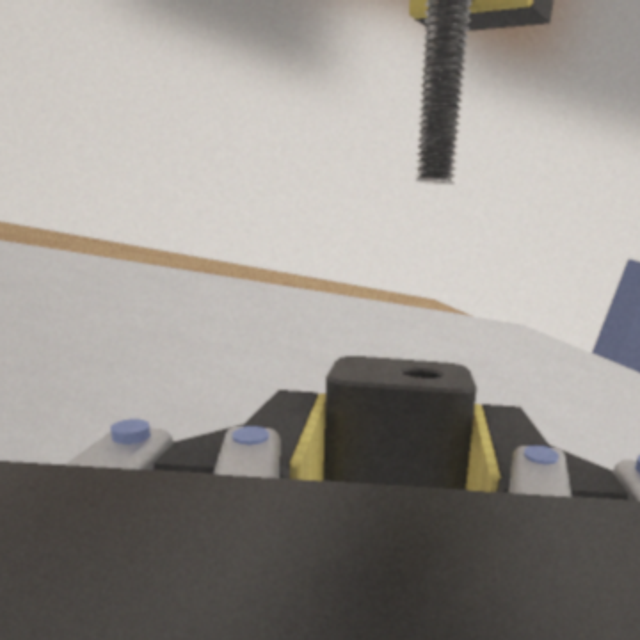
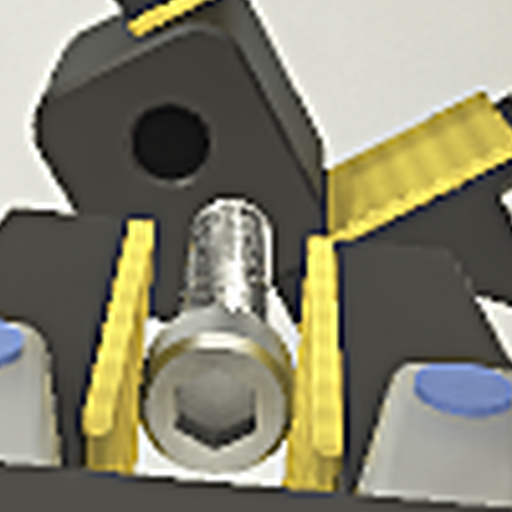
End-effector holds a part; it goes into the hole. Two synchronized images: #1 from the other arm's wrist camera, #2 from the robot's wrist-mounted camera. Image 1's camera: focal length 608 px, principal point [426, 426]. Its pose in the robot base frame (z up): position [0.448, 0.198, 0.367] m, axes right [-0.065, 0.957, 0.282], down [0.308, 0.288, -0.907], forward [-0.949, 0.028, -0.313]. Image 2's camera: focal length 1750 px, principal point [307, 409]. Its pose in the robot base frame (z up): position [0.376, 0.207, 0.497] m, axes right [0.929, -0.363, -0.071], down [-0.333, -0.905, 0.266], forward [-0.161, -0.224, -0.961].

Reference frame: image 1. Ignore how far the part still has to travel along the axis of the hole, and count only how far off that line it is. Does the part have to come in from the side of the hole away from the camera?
No
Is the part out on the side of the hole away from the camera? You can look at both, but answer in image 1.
No
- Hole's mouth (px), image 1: [422, 372]
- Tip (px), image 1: [434, 183]
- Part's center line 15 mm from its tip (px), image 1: [443, 64]
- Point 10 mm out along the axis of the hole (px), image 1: [426, 313]
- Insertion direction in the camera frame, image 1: [-0.08, 0.95, 0.31]
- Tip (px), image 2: [231, 237]
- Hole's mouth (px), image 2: [170, 145]
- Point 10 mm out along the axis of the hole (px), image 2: [162, 183]
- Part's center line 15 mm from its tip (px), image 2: [224, 320]
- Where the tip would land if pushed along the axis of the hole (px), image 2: [243, 116]
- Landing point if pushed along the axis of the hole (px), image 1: [419, 382]
